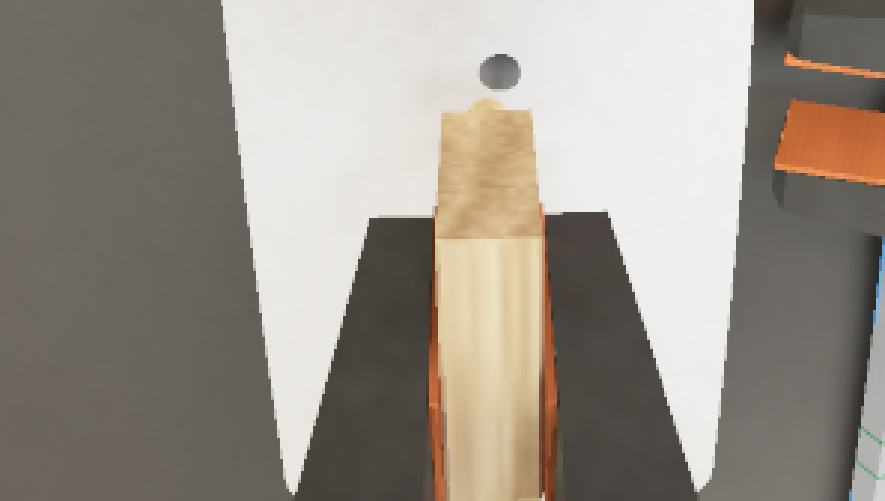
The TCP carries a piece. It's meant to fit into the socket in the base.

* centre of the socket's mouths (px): (501, 134)
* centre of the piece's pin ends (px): (489, 184)
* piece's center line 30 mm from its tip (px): (491, 334)
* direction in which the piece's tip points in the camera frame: [0.03, -0.25, 0.97]
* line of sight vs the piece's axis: 26°
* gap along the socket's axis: 10.0 mm
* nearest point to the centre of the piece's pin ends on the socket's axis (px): (503, 184)
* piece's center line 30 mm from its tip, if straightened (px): (493, 370)
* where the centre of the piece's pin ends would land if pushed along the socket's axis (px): (487, 135)
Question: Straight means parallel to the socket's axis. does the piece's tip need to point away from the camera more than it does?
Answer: no
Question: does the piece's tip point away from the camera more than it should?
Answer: yes
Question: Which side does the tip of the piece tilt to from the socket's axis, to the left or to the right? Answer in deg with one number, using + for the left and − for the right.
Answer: 0
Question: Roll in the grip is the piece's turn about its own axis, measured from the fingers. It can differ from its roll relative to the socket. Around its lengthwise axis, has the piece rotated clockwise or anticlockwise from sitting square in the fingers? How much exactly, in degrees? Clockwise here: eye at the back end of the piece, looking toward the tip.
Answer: 0°
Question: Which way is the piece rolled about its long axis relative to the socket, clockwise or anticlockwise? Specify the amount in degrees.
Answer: 0°
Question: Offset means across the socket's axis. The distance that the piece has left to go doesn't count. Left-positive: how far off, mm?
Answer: 1.5 mm
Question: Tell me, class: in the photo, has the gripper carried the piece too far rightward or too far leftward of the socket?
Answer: It has carried it too far leftward.
